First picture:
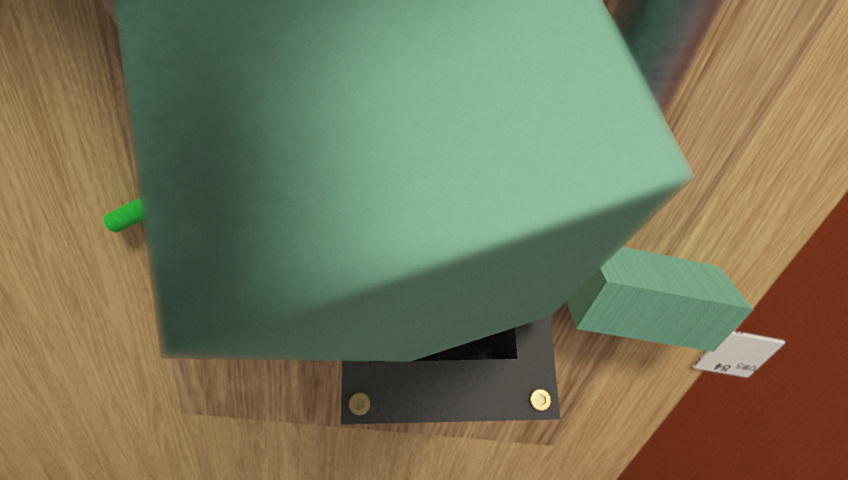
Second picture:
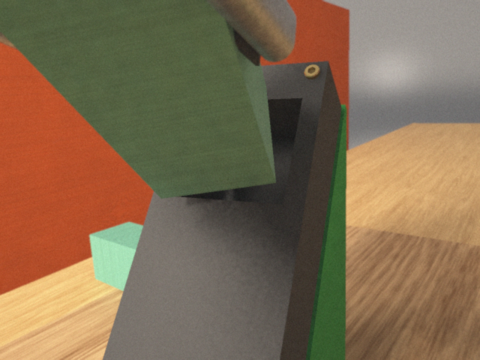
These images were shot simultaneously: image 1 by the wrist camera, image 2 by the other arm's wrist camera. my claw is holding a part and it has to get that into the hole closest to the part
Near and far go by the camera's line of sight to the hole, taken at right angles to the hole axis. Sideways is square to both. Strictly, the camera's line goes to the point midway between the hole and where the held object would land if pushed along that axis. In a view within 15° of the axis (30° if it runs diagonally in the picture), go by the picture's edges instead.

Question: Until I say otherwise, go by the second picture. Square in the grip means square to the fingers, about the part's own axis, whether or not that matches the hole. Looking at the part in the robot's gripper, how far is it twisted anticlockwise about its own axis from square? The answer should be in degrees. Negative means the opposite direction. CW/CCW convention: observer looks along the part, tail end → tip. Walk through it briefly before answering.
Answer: Across its tip, its midline runs from (162, 148) to (270, 131)
Square in the fingers, that would run from (165, 135) to (270, 145)
So it's rolled about 16° anticlockwise
Final answer: +16

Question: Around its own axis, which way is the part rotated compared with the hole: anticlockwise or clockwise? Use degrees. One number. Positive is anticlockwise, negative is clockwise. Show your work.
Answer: Across its tip, its midline runs from (162, 148) to (270, 131)
Matched to the hole, that would run from (165, 135) to (270, 145)
So it's rolled about 16° anticlockwise
Final answer: +16

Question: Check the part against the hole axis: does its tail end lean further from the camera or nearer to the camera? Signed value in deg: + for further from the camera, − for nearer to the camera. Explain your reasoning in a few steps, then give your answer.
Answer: Tip at (215, 140)
50 mm back along its center line: (166, 43)
If it were straight, that would be at (139, 48)
The difference has a component of 11.3 px nearer to the camera
At about 2.38 px/mm, that's 11.3 / 2.38 = 4.7 mm
Its tail end leans asin(4.7 / 50) = 5° that way, so its tip points further from the camera
Final answer: -5

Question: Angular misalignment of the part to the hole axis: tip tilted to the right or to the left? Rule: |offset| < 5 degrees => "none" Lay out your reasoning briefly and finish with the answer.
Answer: Tip at (215, 140)
50 mm back along its center line: (166, 43)
If it were straight, that would be at (139, 48)
The difference has a component of 24.2 px to the right
At about 3.77 px/mm, that's 24.2 / 3.77 = 6.4 mm
Its tail end leans asin(6.4 / 50) = 7° that way, so its tip points to the left
Final answer: left
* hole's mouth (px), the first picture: (440, 287)
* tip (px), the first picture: (456, 269)
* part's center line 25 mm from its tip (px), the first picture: (446, 249)
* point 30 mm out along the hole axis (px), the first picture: (444, 264)
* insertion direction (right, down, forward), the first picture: [0.00, 0.28, 0.96]
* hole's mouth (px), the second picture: (238, 147)
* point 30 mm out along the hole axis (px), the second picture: (205, 104)
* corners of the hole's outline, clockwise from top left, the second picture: (202, 101), (302, 98), (283, 204), (175, 196)
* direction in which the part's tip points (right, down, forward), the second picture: [0.21, 0.42, 0.88]
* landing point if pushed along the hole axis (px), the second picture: (227, 154)
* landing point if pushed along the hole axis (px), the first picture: (454, 277)

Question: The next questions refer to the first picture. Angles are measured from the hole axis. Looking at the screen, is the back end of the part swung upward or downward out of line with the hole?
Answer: downward

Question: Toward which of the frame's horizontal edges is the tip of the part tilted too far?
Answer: Toward the top edge
